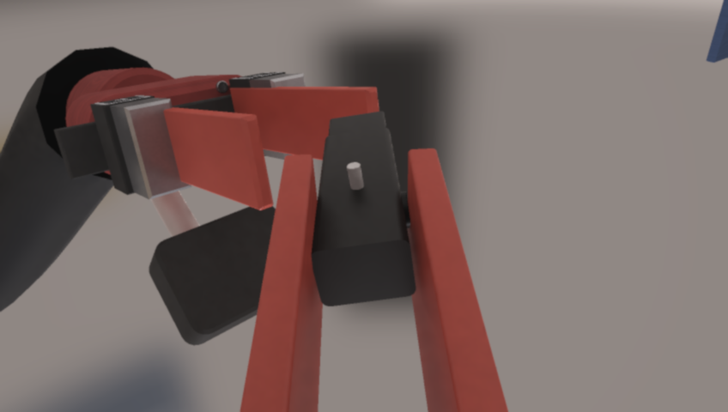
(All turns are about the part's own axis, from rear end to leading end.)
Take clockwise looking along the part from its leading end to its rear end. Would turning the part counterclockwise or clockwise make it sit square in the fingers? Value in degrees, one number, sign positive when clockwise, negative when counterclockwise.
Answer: -7
